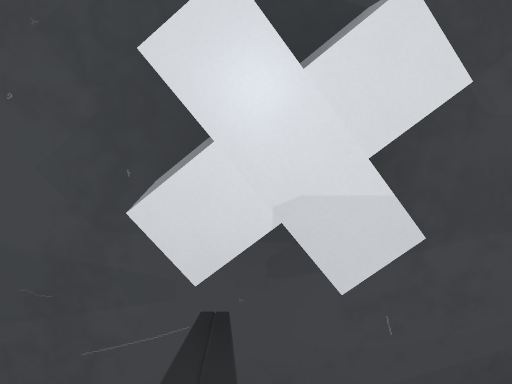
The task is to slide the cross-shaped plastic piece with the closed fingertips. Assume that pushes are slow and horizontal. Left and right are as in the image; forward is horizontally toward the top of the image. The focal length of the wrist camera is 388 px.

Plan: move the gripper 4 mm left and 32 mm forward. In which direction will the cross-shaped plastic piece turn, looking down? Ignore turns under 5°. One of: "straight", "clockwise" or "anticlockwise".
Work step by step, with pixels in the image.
The push goes from (215, 320) to (197, 211).
In the image, it goes mostly up.
The center of mass is at (286, 139).
The push's line passes left of the center of mass.
Pushing up, left of the center of mass, turns it clockwise.
Answer: clockwise
